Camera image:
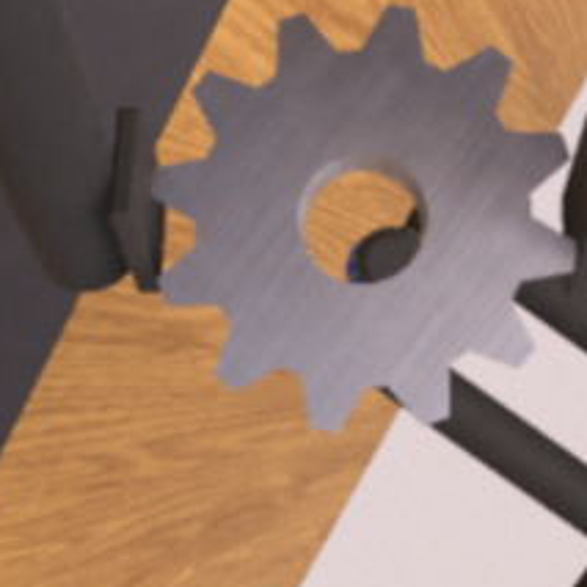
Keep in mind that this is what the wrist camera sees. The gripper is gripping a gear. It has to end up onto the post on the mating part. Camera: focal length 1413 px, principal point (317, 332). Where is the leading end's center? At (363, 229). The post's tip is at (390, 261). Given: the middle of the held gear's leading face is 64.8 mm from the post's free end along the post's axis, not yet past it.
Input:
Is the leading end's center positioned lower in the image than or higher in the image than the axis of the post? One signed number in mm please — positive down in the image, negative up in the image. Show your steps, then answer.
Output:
Leading end at (363, 229), post at (390, 261)
Gap along the axis ≈ 64.8 mm
Pushed straight on, it lands at (364, 253)
Its miss has a component of 7.9 px up in the image
Scale that way ≈ 6.58 px/mm
Offset = 7.9 / 6.58 = 1.2 mm
Answer: -1.2

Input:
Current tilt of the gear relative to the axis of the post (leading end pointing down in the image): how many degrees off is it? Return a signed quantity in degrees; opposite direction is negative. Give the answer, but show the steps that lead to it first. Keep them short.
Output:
Leading end at (363, 229)
10 mm back along its center line: (363, 223)
If it were straight, that would be at (363, 223)
The difference has a component of 0.0 px down in the image
At about 10.09 px/mm, that's 0.0 / 10.09 = 0.0 mm
Its rear end leans asin(0.0 / 10) = 0° that way
Answer: 0
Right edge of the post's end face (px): (414, 261)
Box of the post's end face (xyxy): [366, 237, 414, 285]
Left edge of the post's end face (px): (366, 261)
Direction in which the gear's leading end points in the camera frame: [0.03, -0.02, 1.00]
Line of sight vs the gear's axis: 3 degrees
